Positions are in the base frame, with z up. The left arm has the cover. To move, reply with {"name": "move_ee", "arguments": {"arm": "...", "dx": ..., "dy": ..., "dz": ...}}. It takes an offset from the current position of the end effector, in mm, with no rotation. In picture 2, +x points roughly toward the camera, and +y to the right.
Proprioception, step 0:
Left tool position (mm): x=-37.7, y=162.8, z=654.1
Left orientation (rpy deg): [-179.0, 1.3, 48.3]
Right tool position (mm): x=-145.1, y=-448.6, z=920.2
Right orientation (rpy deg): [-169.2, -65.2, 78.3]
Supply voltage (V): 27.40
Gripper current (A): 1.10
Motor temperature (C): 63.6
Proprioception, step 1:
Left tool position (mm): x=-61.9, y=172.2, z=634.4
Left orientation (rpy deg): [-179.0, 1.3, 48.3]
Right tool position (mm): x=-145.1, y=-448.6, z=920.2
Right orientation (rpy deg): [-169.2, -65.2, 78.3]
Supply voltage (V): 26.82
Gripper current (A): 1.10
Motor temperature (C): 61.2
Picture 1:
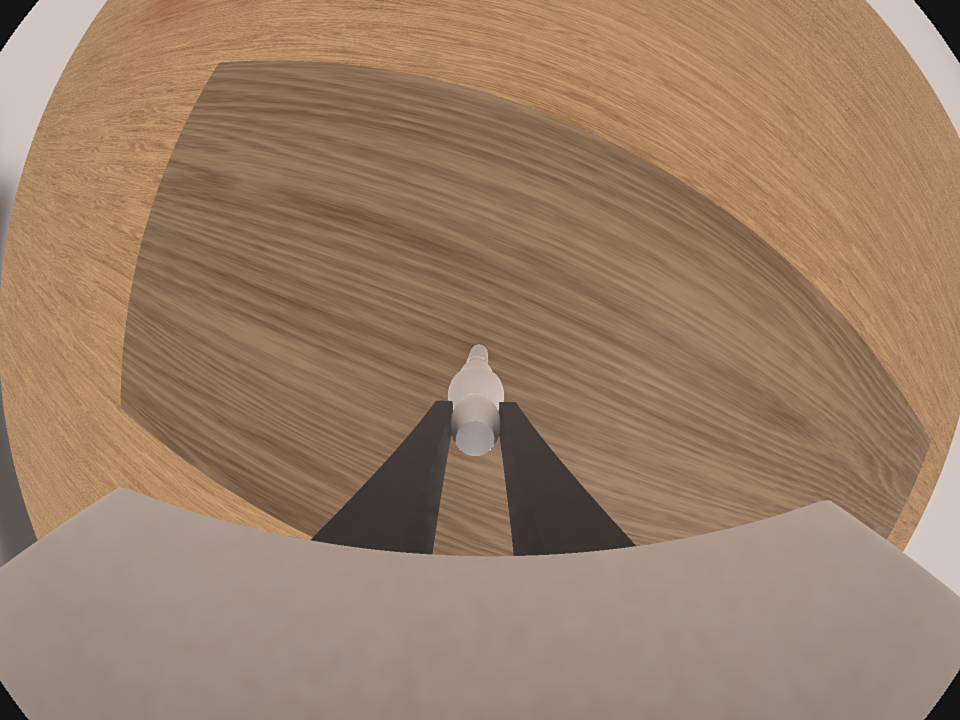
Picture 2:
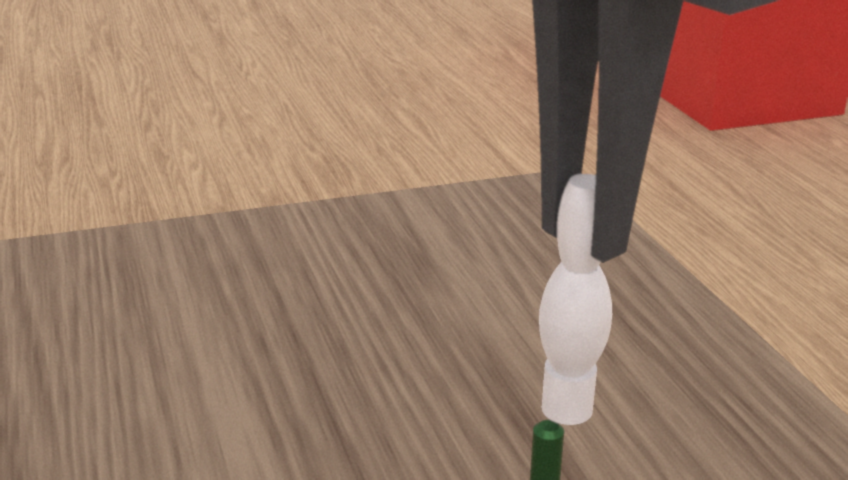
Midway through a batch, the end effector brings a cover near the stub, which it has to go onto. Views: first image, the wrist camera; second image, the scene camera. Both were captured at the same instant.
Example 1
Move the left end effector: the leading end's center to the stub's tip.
{"name": "move_ee", "arguments": {"arm": "left", "dx": 4.3, "dy": -5.8, "dz": -4.5}}

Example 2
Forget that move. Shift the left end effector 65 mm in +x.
{"name": "move_ee", "arguments": {"arm": "left", "dx": 65.0, "dy": 0.0, "dz": 0.0}}

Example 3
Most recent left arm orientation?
[-179.0, 1.3, 48.3]
